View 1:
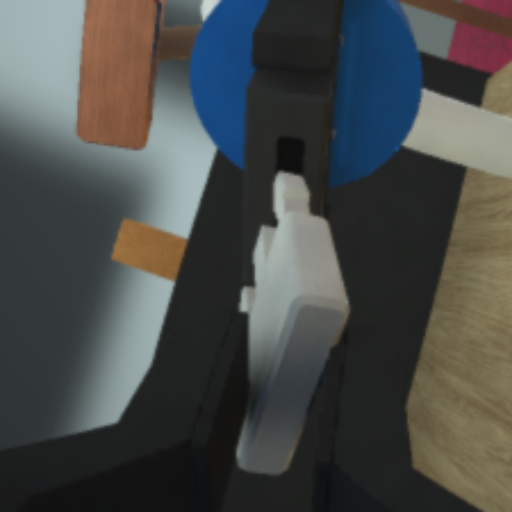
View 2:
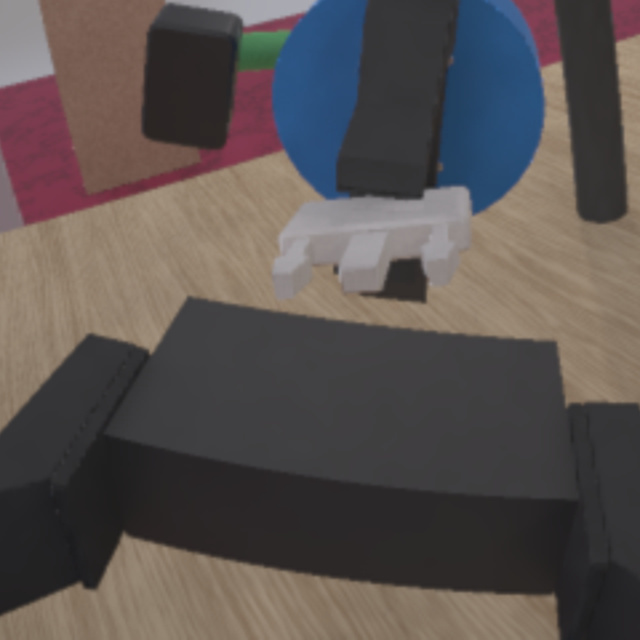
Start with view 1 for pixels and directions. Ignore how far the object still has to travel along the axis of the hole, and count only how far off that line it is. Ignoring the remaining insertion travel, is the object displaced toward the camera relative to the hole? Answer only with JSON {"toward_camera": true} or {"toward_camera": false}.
{"toward_camera": true}
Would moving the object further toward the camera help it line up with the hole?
No
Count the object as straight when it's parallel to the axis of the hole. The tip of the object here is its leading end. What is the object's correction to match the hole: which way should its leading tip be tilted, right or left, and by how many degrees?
Right, 10 degrees
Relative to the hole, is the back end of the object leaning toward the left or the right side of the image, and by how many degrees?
Toward the right side, 10 degrees
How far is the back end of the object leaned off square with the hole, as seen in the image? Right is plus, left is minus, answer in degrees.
10°
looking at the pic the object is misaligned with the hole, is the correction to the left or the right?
to the right
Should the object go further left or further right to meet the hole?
right
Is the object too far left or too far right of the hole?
left
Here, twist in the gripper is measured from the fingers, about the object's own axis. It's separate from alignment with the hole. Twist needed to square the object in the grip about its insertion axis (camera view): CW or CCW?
CCW
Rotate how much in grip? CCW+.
+13°
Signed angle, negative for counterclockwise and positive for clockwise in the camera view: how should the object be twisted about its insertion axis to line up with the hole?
-13°
